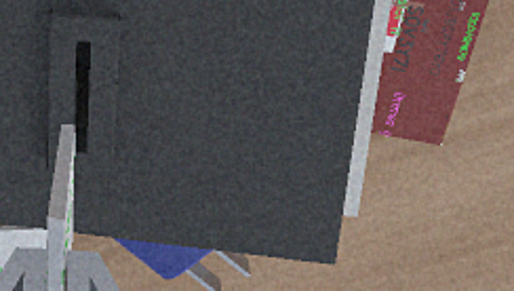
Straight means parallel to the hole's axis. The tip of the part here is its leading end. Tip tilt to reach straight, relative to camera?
20° toward the camera.
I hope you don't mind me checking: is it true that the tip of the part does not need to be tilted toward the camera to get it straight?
No
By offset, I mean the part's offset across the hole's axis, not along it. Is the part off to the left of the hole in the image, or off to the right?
It's off to the left.
